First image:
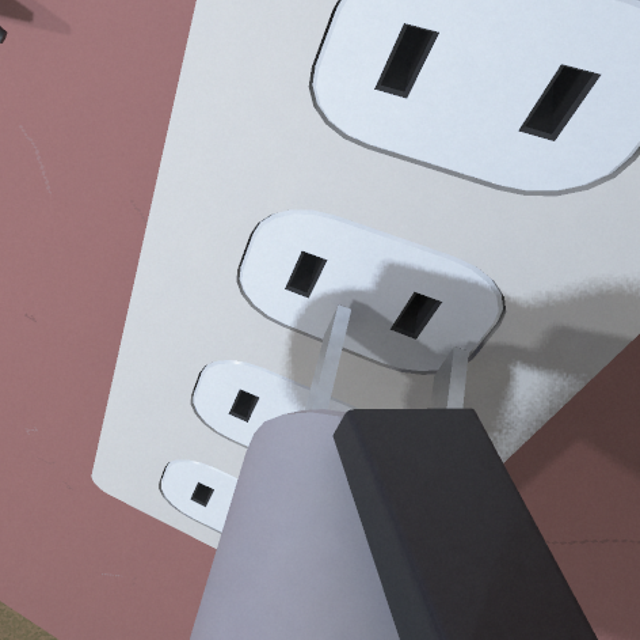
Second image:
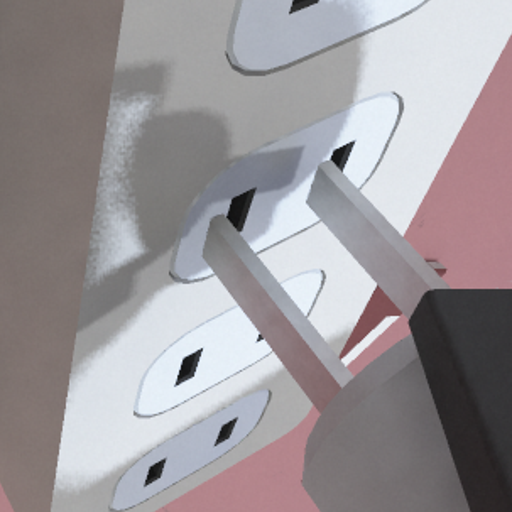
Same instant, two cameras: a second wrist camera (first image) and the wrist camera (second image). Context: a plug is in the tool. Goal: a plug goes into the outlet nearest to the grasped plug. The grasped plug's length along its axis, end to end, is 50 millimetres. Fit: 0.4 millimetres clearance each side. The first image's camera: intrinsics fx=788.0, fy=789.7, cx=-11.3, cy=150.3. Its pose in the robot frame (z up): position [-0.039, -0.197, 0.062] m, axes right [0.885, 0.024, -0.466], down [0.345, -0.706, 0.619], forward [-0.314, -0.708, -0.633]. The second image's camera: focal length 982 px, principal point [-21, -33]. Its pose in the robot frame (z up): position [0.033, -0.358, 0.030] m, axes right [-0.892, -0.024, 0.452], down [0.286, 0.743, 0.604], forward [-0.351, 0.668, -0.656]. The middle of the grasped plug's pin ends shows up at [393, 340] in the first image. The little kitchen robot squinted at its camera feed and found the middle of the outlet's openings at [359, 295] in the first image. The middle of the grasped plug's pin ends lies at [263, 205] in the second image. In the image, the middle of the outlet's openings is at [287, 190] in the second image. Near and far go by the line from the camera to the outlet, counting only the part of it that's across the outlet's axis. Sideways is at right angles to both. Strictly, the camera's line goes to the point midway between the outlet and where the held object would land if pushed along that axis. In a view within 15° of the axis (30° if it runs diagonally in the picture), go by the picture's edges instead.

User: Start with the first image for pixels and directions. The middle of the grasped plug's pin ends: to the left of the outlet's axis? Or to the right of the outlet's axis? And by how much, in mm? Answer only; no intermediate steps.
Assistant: Right, 4.5 mm

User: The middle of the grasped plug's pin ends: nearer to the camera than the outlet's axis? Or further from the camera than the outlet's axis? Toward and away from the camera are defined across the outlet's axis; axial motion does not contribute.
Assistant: Further

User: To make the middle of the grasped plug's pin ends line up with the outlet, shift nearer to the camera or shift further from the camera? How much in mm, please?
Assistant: Nearer, 4.4 mm

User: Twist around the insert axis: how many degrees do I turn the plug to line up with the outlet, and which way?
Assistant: 2°, clockwise

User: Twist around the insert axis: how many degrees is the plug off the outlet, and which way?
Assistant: 2°, counterclockwise

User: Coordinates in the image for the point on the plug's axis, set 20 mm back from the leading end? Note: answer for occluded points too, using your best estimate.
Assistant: [366, 489]

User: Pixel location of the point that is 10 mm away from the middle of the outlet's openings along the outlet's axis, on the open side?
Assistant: [344, 360]

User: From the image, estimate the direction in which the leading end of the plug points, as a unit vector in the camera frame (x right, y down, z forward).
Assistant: [0.47, -0.62, 0.63]

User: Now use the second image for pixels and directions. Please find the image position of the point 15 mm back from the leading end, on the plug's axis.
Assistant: [375, 337]

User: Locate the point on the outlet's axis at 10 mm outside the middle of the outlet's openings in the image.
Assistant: [356, 270]

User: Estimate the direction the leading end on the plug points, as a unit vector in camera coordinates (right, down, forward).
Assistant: [-0.45, -0.60, 0.66]

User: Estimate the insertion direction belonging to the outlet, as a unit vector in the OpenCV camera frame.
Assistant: [-0.45, -0.60, 0.66]

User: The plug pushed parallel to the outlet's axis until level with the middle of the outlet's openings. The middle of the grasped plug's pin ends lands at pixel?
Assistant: [252, 191]

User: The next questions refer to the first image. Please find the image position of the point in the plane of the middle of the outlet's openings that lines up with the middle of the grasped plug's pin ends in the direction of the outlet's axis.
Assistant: [395, 328]

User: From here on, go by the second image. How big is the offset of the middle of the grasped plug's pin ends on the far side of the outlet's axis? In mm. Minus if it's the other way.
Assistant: -5.7
